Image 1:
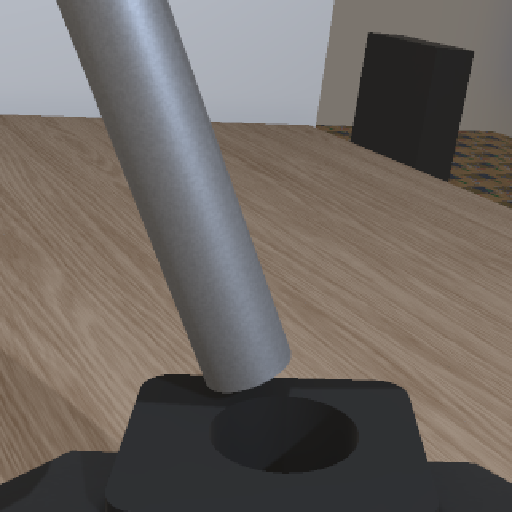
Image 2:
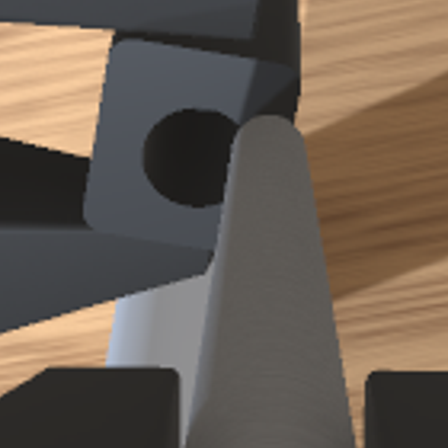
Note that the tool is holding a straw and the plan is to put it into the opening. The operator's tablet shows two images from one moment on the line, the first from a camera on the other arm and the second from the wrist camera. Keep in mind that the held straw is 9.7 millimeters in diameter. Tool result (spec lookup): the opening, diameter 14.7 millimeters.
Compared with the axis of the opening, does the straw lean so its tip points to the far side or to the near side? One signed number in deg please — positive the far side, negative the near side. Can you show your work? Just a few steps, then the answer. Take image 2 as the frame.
If it were straight, the straw would be seen about 27° from end-on
It's seen about 7° from end-on
Its tail end leans 27 - 7 = 20° to the near side, so its tip points to the far side
Answer: 20

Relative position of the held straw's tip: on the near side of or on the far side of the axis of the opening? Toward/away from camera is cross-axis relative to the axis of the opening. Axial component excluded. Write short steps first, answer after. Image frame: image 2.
Image 2: tip at [268, 151], opening at [197, 158]
Image 1: tip at [248, 366], opening at [283, 431]
Let g be the gap along the axis, d the offset away from image 2's camera, and s the offset to the right in image 2
s ≈ 9.4 mm
In image 2 it looks -1.7 mm out along the axis: 0.46 g + 0.89 d - 0.04 s = -1.7
In image 1 it looks 6.6 mm out along the axis: 0.87 g + 0.06 d + 0.49 s = 6.6
Solving: g = 2.5 mm, d = -2.8 mm
Answer: Near side
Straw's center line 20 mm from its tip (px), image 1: [185, 195]
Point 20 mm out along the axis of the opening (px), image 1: [289, 235]
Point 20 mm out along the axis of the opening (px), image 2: [189, 233]
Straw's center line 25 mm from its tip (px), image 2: [269, 179]
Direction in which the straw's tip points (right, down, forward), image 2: [0.01, 0.01, 1.00]
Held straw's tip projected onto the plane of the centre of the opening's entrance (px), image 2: [269, 143]
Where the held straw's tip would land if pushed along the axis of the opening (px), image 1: [247, 388]
